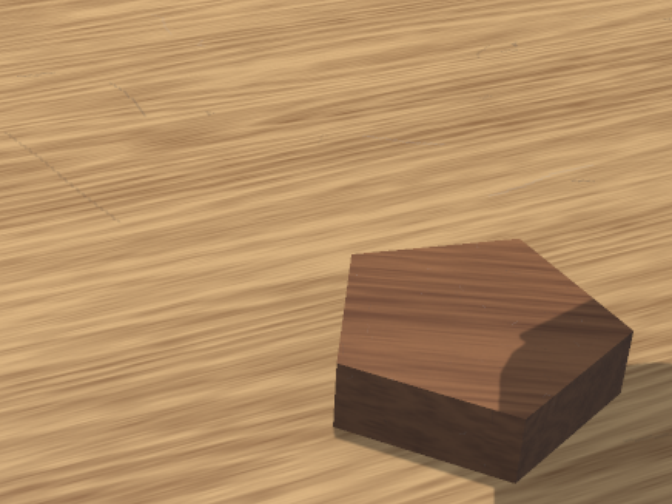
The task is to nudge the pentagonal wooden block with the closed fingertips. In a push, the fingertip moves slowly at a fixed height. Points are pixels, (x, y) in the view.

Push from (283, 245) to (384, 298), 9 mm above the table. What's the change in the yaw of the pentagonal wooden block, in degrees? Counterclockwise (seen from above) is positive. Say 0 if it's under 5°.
0
